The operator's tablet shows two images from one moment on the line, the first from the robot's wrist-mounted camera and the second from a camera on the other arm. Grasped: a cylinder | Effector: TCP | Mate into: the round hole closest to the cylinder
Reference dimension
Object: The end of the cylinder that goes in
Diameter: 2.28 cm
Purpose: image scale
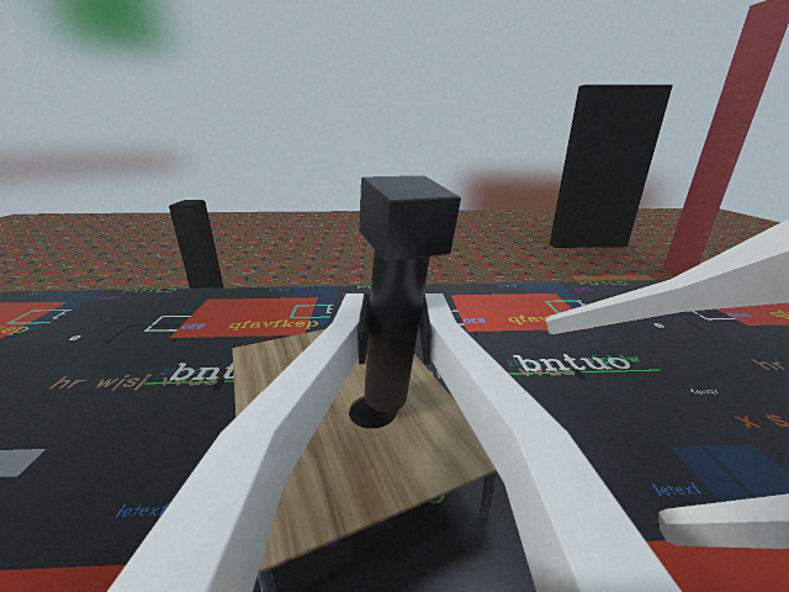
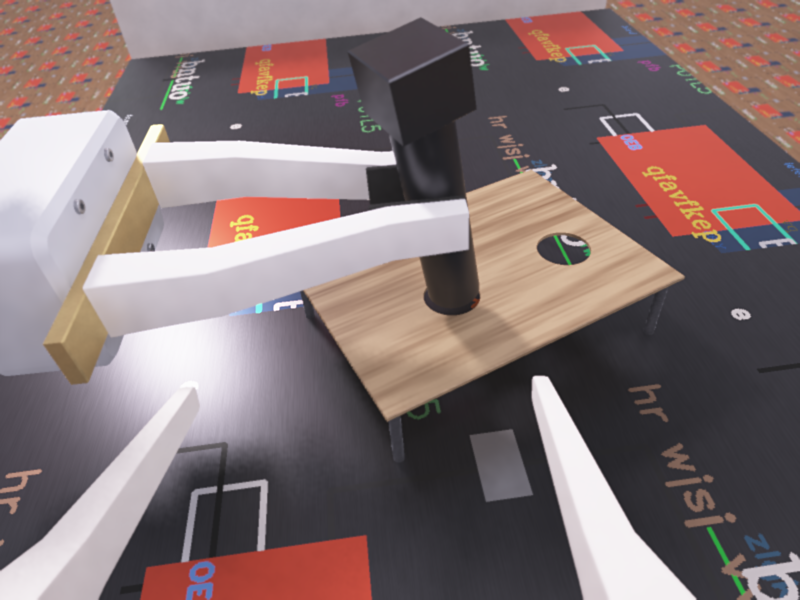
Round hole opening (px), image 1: (373, 410)
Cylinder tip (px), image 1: (385, 395)
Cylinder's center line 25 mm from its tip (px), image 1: (389, 360)
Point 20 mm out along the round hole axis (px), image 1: (372, 380)
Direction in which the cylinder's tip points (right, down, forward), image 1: [-0.09, 0.84, 0.54]
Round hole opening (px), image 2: (451, 295)
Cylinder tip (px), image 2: (453, 288)
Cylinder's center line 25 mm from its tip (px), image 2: (445, 247)
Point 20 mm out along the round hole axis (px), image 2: (451, 261)
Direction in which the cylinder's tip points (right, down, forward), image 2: [0.20, 0.64, 0.74]
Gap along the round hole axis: 0.011 m
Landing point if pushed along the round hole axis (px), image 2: (453, 305)
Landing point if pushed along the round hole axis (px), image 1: (385, 410)
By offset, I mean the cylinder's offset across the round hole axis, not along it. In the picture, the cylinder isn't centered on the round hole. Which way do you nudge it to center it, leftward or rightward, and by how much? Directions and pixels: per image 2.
Leftward, 1 mm
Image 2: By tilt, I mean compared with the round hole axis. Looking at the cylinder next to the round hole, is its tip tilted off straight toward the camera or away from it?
Its tip is tilted off away from the camera.
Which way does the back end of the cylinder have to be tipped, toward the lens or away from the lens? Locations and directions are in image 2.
Away from the lens
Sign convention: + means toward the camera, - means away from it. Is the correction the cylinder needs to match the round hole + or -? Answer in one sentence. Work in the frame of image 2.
The correction is -.
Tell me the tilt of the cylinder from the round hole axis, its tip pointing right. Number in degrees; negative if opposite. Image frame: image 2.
7
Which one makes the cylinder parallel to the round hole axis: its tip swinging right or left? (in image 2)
Left
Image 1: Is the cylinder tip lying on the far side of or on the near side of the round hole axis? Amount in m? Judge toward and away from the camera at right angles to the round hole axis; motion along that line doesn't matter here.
0.001 m to the near side
